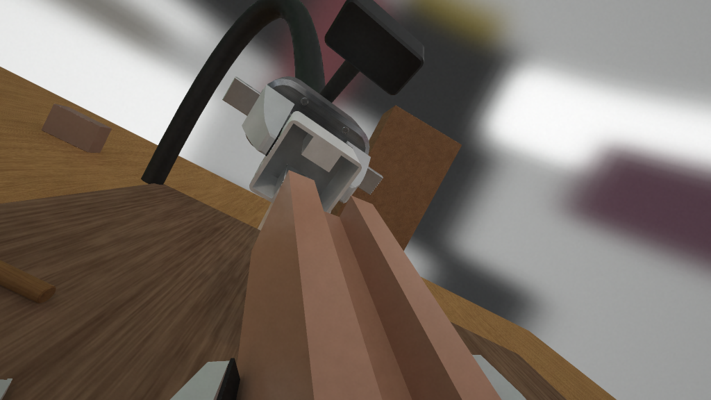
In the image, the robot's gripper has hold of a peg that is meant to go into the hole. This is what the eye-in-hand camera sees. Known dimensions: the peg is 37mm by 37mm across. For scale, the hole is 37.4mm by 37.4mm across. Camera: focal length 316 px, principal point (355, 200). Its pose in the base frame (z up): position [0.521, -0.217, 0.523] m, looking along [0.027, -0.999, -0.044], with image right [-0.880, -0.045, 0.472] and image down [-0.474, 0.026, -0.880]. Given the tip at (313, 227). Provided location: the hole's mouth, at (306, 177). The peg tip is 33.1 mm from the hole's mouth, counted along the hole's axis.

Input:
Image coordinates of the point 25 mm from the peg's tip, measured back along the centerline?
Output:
(320, 262)
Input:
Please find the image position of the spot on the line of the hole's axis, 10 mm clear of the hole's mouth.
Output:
(305, 184)
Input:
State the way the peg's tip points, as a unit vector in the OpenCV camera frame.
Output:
[-0.22, -0.40, 0.89]
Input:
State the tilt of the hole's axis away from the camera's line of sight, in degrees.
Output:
19
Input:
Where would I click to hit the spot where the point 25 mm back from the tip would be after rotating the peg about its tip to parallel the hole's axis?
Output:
(313, 261)
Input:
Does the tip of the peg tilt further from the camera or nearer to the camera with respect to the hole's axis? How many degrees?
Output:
1 degree nearer
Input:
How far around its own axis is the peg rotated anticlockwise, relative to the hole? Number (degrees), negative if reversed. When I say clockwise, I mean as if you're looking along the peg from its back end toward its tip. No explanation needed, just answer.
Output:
8
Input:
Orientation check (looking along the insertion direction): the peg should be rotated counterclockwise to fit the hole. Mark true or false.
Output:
False
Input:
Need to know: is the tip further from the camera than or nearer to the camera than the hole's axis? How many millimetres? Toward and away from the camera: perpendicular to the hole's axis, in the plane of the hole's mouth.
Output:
10.0 mm further
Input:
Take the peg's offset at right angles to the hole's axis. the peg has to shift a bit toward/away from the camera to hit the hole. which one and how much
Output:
toward, 10.0 mm
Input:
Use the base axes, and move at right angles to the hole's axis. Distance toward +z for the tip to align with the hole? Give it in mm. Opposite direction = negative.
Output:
7.1
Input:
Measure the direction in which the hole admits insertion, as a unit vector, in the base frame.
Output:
[0.32, -0.92, 0.24]
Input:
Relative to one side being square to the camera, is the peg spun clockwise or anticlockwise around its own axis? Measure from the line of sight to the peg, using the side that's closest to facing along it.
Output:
Clockwise
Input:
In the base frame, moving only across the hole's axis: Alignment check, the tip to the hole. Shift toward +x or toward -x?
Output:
+x
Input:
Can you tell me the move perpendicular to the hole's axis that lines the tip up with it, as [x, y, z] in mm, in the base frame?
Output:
[6.7, 4.2, 7.1]
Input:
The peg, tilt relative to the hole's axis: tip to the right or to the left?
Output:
Left
